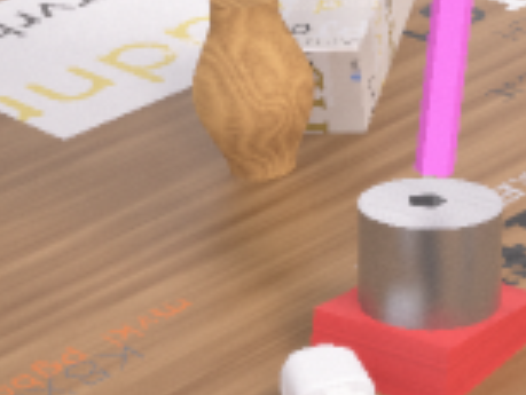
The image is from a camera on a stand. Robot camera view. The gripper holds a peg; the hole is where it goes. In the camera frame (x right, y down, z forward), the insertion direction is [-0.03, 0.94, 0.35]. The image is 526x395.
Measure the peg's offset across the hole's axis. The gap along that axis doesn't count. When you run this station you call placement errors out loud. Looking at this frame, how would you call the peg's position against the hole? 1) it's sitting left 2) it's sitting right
2
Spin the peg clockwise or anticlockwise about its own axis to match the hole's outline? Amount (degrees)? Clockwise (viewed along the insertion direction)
Unclear from this view: probably between 49° clockwise and 8° clockwise. I'd look again from closer, or from another side.
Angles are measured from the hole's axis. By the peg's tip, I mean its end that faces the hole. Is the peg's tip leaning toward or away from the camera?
It's leaning toward the camera.
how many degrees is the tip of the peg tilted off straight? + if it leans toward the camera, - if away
+8°
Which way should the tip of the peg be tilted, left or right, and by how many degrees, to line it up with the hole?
Right, 5 degrees
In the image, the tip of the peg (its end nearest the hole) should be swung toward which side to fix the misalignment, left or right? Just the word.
right
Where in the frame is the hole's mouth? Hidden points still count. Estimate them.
(427, 200)
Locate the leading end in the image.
(434, 172)
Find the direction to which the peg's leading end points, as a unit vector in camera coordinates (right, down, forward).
[-0.12, 0.97, 0.22]
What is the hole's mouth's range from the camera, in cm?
46.4 cm
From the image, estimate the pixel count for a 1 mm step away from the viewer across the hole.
1.7
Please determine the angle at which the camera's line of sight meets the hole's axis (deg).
69
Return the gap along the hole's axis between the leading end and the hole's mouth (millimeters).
7
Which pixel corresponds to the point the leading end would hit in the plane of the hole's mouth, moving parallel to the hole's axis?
(433, 202)
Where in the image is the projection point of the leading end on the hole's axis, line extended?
(427, 170)
